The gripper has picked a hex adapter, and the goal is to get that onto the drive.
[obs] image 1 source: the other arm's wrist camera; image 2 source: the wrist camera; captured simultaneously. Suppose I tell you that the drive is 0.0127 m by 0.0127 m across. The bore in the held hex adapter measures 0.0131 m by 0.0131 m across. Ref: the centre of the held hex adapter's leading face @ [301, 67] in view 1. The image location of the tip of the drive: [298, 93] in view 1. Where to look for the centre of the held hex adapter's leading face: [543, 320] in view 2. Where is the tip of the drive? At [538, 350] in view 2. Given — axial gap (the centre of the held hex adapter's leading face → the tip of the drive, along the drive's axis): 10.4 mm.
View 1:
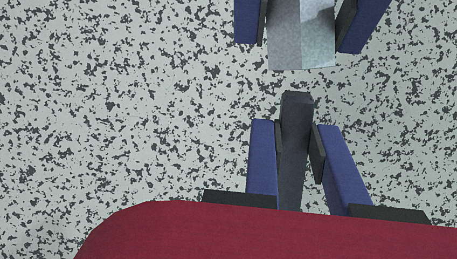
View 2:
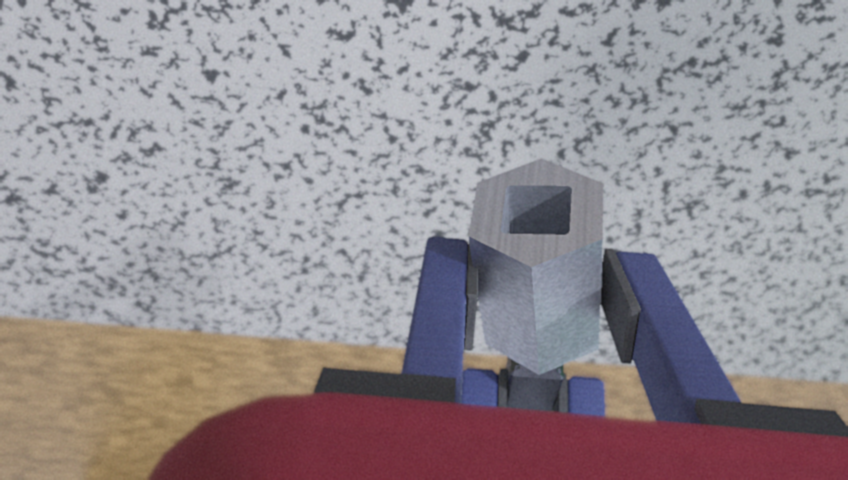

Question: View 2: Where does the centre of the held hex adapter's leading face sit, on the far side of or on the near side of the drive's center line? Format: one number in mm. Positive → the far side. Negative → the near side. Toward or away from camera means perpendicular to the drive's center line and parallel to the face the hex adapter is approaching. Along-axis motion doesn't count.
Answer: 2

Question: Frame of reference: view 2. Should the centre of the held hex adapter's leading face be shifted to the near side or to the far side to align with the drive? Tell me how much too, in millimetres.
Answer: near side, 2 mm

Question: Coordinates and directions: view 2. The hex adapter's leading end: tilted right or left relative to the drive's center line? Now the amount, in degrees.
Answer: right, 10°

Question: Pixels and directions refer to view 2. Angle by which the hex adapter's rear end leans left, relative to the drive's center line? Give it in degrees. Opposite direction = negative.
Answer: 10

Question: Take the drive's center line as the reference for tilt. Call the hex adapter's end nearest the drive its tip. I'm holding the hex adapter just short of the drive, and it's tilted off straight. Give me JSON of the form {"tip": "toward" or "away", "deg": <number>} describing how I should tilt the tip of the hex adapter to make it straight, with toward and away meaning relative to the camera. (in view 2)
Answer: {"tip": "away", "deg": 5}

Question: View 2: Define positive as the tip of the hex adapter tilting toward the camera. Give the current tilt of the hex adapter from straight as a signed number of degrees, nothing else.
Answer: 5

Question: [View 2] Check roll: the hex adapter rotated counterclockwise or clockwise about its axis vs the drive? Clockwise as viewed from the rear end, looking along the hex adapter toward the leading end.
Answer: clockwise

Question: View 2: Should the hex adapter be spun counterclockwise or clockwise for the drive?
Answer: Counterclockwise
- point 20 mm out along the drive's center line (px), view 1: [304, 43]
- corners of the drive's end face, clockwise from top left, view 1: [284, 89], [310, 91], [313, 98], [286, 95]
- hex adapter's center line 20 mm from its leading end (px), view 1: [299, 15]
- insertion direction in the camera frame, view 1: [-0.07, 0.94, 0.33]
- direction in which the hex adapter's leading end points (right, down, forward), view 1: [0.07, 0.98, 0.21]
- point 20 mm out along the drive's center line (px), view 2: [548, 308]
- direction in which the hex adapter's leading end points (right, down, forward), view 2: [0.14, 0.66, 0.74]
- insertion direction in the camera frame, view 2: [0.01, 0.57, 0.82]
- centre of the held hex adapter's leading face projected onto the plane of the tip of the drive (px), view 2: [538, 341]
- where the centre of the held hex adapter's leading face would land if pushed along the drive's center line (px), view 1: [297, 92]
